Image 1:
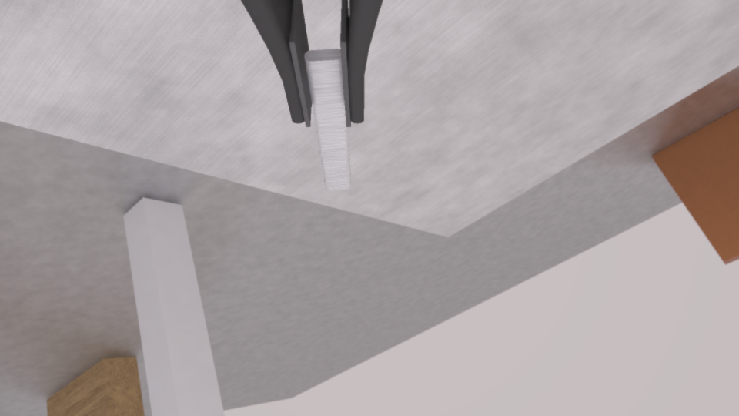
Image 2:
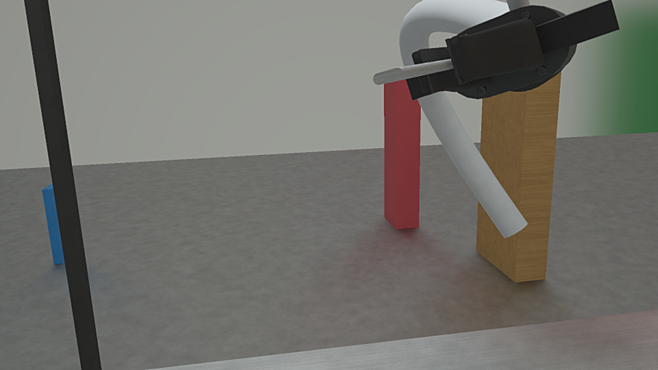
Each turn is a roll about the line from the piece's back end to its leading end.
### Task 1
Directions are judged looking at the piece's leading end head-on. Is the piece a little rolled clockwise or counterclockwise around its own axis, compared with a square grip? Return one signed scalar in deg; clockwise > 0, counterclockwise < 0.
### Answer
+5
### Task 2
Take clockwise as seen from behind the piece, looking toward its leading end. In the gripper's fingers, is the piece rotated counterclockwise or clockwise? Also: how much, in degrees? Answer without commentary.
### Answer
Counterclockwise, 5 degrees
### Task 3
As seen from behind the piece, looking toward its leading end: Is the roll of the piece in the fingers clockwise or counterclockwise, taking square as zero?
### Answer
Counterclockwise
